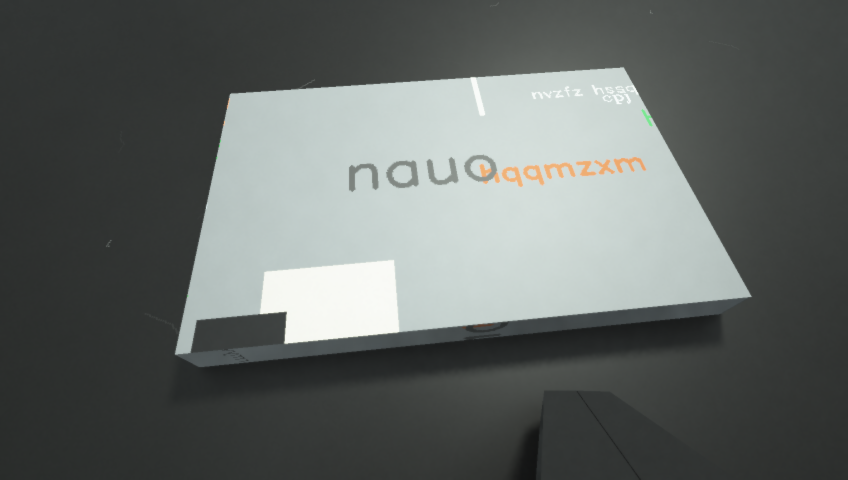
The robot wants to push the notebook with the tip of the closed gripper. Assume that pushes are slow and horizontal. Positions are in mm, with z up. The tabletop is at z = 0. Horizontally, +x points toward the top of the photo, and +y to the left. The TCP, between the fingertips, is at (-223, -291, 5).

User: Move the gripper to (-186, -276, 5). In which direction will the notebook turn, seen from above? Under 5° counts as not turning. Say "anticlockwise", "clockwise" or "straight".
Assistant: straight

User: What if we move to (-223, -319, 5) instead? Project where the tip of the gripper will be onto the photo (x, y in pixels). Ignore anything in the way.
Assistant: (702, 402)
